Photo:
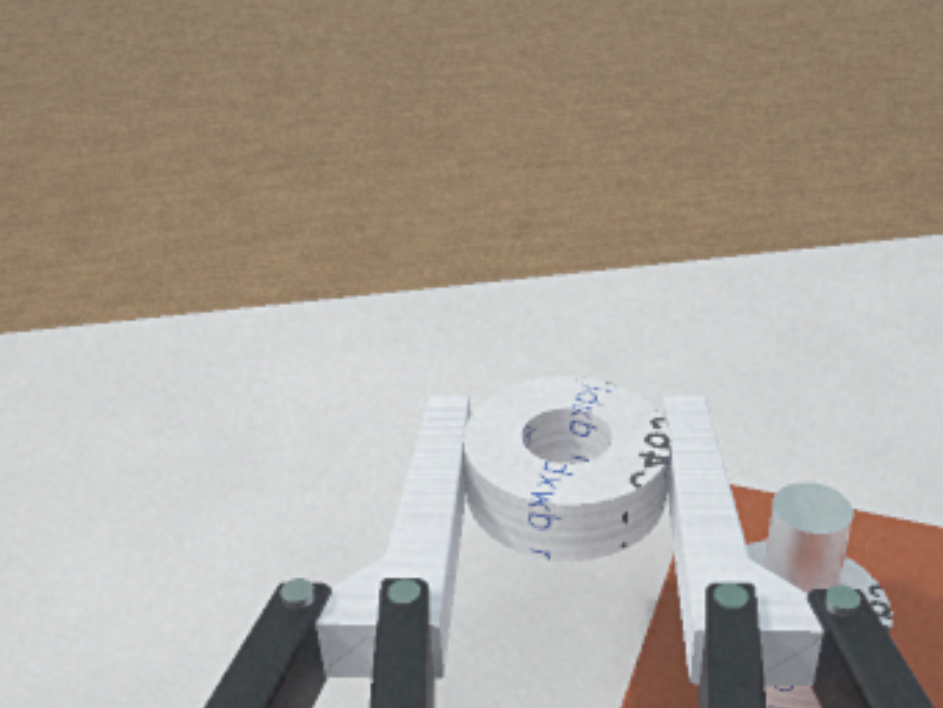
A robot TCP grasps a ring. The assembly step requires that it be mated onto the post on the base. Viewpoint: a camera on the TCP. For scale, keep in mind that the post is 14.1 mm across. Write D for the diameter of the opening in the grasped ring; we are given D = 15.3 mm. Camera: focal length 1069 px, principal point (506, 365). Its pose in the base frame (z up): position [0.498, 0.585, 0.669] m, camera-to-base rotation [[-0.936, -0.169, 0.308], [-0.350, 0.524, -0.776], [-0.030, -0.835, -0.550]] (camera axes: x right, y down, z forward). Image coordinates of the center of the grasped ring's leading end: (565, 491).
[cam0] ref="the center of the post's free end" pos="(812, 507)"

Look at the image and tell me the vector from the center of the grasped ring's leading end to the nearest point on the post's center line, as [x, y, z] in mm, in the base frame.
[-41.0, -18.0, 0.0]

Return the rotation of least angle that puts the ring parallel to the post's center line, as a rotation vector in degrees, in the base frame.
[1, 1, 0]

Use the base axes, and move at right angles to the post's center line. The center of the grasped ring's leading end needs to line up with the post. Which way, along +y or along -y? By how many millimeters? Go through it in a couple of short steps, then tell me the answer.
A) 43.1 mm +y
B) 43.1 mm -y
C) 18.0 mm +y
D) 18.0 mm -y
Move right ≈ 43.4 mm, along [-0.99, -0.16, 0.00]
Move farther from the camera ≈ 11.2 mm, along [0.16, -0.99, 0.00]
y: 43.4 × -0.16 + 11.2 × -0.99 = -18.0 mm
Answer: D

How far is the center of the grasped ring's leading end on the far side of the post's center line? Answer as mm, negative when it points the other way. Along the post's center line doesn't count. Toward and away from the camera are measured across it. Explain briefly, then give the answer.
Lower end at (565, 491), post at (812, 507)
Gap along the axis ≈ 7.1 mm
Pushed straight on, it lands at (565, 522)
Its miss has a component of 41.1 px closer to the camera
Scale that way ≈ 3.67 px/mm
Offset = 41.1 / 3.67 = 11.2 mm
Answer: -11.2

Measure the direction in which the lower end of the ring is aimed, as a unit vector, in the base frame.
[0.02, -0.01, -1.00]

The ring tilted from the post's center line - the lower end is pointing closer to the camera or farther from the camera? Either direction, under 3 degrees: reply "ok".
ok

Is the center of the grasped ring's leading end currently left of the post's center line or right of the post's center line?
left

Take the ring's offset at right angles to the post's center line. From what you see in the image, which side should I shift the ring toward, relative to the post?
The right
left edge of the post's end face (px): (772, 503)
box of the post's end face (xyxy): [772, 482, 853, 533]
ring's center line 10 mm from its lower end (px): (566, 447)
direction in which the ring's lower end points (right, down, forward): [0.02, 0.83, 0.56]
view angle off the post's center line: 50 degrees
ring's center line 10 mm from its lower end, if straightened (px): (566, 446)
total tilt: 1 degree
